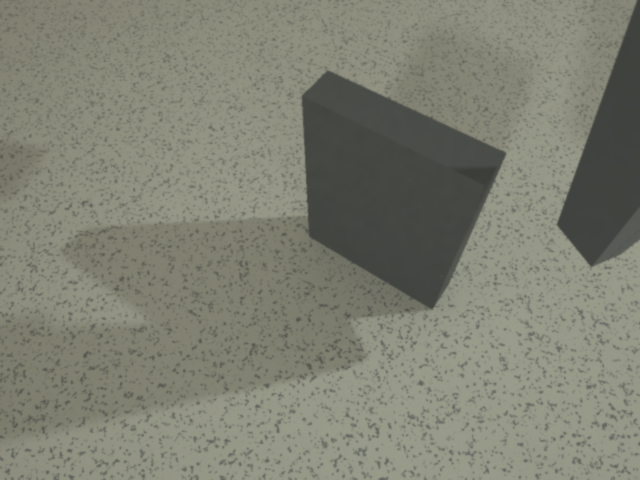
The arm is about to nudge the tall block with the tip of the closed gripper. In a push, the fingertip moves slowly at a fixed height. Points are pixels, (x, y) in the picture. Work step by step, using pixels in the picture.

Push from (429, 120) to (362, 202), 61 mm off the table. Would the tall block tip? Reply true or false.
Center of mass: (386, 203)
The push is 61 mm up, and the edge of the base is 7 mm past the center of mass.
Tipping takes table friction over about 0.1, and most tables have more.
Answer: true
